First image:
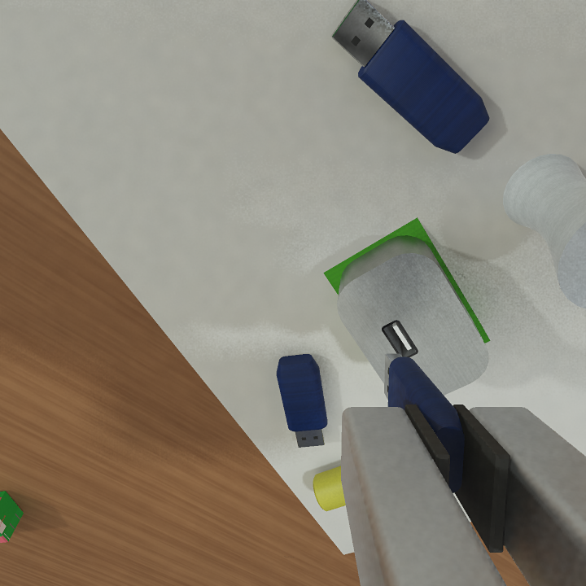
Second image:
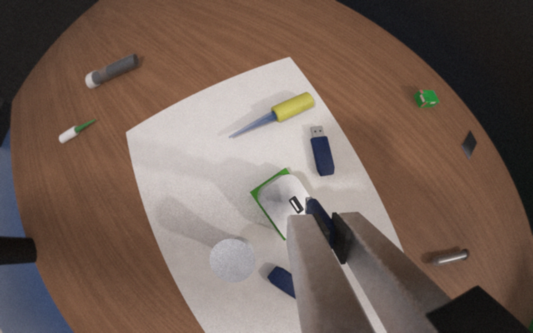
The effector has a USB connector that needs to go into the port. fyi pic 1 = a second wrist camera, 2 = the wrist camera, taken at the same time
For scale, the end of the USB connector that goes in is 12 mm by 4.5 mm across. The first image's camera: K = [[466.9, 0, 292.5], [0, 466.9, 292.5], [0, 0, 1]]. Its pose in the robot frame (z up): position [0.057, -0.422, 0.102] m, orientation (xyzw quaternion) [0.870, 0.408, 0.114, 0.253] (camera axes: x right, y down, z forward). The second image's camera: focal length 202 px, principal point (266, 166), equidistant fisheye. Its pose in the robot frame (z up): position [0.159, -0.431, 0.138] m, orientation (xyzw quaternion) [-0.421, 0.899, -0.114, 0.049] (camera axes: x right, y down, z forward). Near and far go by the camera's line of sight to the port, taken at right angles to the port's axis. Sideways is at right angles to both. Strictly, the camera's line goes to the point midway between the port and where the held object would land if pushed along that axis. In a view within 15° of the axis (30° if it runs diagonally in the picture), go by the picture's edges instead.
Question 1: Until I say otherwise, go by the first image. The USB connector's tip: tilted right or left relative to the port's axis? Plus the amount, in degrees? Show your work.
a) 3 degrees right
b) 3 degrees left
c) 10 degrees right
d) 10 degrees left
Tip at (392, 373)
20 mm back along its center line: (409, 399)
If it were straight, that would be at (396, 414)
The difference has a component of 14.3 px right
At about 4.09 px/mm, that's 14.3 / 4.09 = 3.5 mm
Its rear end leans asin(3.5 / 20) = 10° that way, so its tip points left
Final answer: d
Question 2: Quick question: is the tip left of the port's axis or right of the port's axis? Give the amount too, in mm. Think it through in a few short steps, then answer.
Tip at (392, 373), port at (399, 340)
Gap along the axis ≈ 17.6 mm
Pushed straight in, it lands at (389, 345)
Its miss has a component of 11.4 px left
Scale that way ≈ 3.15 px/mm
Offset = 11.4 / 3.15 = 3.6 mm
Final answer: left, 3.6 mm
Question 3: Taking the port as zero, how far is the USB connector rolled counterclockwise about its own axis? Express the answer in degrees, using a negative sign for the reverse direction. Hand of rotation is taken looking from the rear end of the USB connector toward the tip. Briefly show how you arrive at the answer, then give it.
Across its tip, its midline runs from (384, 373) to (399, 373)
Matched to the port, that would run from (385, 377) to (398, 369)
So it's rolled about 33° clockwise
Final answer: -33
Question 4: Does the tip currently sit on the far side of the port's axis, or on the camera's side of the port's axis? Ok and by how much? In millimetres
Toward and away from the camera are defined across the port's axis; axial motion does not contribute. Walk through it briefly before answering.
The first image: tip at (392, 373), port at (399, 340)
The second image: tip at (308, 205), port at (296, 205)
Let g be the gap along the axis, d the offset away from the first image's camera, and s the offset to the right in the first image
s ≈ -3.6 mm
In the first image it looks 9.2 mm out along the axis: 0.45 g + 0.89 d + 0.02 s = 9.2
In the second image it looks 7.4 mm out along the axis: 0.31 g - 0.56 d - 0.77 s = 7.4
Solving: g = 17.6 mm, d = 1.5 mm
Final answer: far side, 1.5 mm
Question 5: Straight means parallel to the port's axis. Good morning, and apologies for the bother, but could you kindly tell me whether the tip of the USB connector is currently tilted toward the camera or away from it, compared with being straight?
Away
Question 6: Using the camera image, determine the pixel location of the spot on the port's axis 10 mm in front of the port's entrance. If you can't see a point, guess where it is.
(402, 355)
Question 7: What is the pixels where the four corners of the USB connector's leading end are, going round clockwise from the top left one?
(385, 353), (400, 353), (399, 393), (383, 393)
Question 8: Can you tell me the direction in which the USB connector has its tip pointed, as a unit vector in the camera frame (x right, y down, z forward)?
[0.00, -0.16, 0.99]
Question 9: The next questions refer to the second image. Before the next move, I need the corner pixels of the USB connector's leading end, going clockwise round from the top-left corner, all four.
(305, 196), (311, 196), (310, 212), (304, 213)
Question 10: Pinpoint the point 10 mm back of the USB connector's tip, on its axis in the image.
(311, 210)
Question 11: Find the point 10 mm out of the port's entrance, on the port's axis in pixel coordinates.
(300, 206)
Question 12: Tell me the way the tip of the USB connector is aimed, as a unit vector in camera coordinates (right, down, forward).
[0.00, -0.16, 0.99]
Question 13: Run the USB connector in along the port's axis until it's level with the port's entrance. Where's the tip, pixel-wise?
(300, 202)
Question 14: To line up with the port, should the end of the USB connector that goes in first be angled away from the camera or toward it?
toward
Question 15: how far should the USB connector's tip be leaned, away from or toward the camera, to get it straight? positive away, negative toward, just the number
-2°
